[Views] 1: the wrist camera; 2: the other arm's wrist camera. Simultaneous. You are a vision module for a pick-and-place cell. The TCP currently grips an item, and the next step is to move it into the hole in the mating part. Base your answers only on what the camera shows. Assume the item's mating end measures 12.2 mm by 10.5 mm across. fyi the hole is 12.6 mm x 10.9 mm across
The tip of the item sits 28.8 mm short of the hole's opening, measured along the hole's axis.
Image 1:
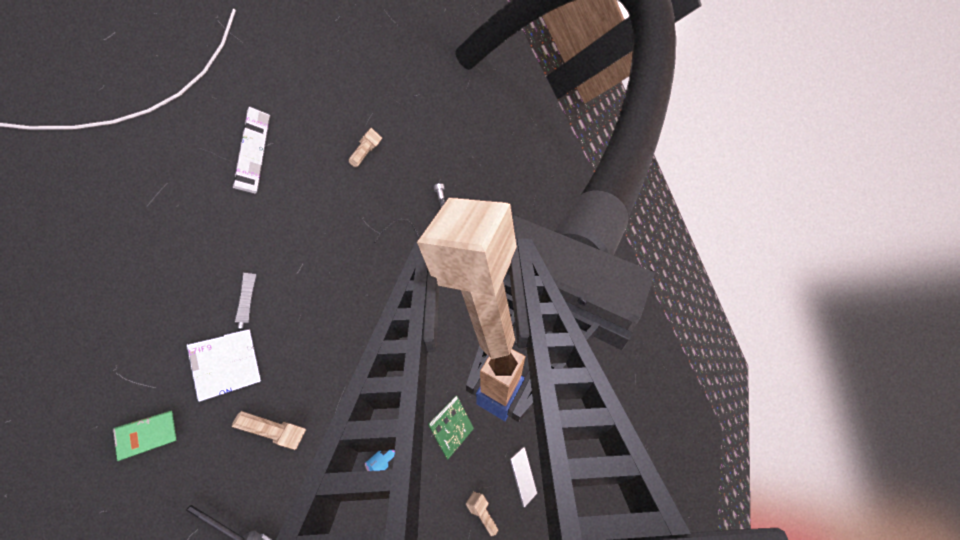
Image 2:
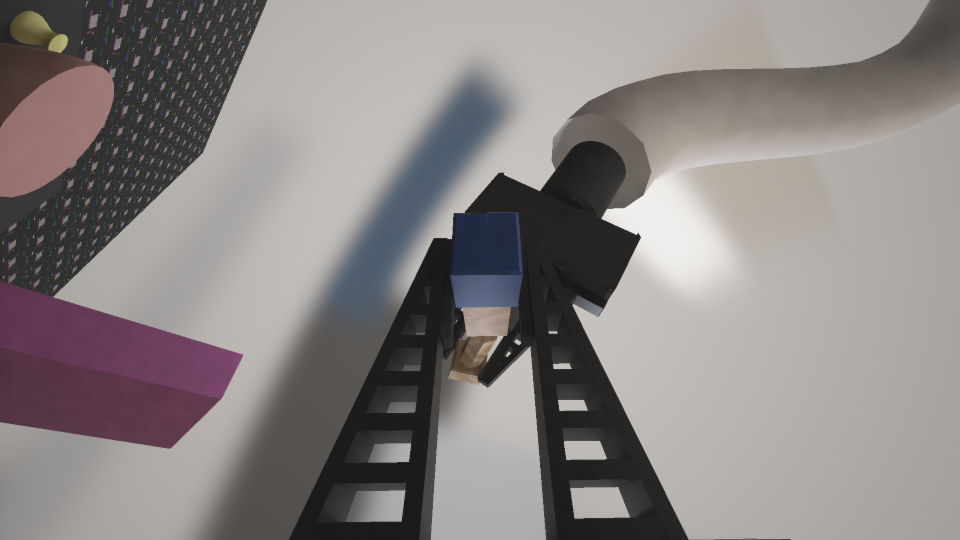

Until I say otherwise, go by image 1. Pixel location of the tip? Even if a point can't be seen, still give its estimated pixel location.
[497, 343]
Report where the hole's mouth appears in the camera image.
[503, 363]
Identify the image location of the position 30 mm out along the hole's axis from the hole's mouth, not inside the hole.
[506, 329]
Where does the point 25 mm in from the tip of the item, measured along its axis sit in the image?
[485, 298]
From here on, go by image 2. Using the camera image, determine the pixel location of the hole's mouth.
[486, 315]
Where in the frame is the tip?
[485, 329]
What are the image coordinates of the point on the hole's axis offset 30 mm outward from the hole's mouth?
[486, 344]
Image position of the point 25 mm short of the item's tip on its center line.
[475, 349]
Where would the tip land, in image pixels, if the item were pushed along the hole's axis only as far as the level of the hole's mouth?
[485, 300]
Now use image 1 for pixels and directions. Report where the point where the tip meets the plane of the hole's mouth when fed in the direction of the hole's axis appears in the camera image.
[495, 374]
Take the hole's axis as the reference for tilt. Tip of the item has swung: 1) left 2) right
2
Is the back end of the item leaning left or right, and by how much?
Left, 10.7°
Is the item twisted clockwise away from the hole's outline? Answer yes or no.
No
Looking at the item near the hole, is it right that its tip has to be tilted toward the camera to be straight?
No
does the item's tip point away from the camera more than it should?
no
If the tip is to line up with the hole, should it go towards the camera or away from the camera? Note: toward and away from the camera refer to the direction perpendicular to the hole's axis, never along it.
away
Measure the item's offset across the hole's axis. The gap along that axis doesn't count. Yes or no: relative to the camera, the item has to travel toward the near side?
No
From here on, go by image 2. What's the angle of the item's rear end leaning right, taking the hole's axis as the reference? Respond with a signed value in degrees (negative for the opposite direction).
-12.0
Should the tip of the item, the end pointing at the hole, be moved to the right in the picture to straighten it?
No
